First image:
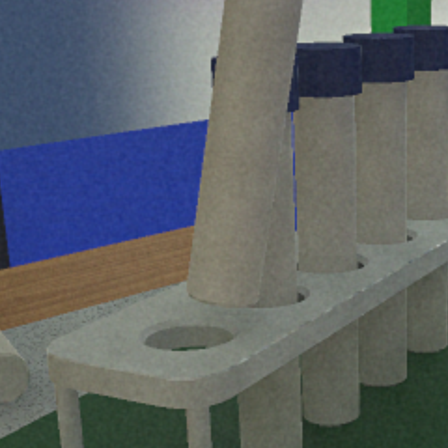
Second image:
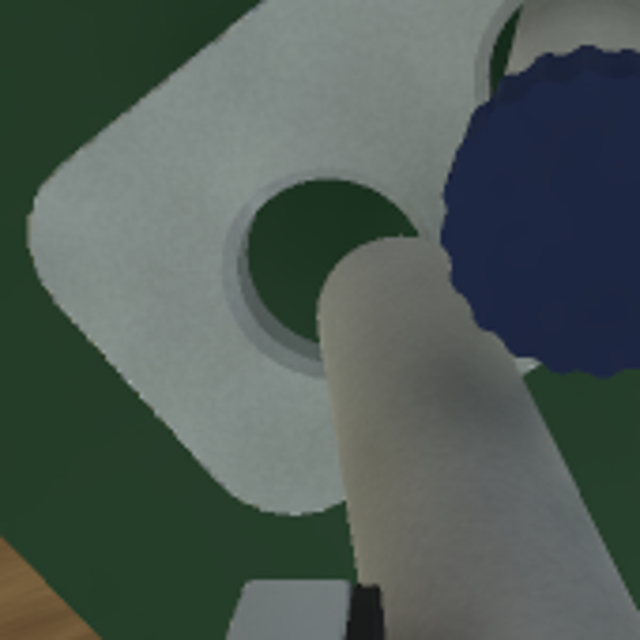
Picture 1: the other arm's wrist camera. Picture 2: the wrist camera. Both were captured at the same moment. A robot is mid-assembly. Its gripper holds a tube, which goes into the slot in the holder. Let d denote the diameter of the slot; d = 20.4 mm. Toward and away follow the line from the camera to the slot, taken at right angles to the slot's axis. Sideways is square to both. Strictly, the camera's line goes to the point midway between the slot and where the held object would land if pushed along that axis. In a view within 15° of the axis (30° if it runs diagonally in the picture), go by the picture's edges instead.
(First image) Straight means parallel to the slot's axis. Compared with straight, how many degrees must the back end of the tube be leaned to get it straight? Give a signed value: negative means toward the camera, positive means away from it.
-3°
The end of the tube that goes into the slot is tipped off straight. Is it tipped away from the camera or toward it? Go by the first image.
toward
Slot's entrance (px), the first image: [188, 333]
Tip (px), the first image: [221, 299]
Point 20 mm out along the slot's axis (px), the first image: [182, 249]
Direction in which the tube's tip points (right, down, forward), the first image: [-0.17, 0.95, 0.26]
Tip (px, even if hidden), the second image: [399, 313]
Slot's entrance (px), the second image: [331, 276]
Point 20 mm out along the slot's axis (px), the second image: [301, 335]
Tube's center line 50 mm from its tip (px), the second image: [466, 522]
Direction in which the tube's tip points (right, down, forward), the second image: [-0.20, -0.36, 0.91]
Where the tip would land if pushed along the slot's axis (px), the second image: [406, 291]
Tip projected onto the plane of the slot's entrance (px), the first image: [223, 330]
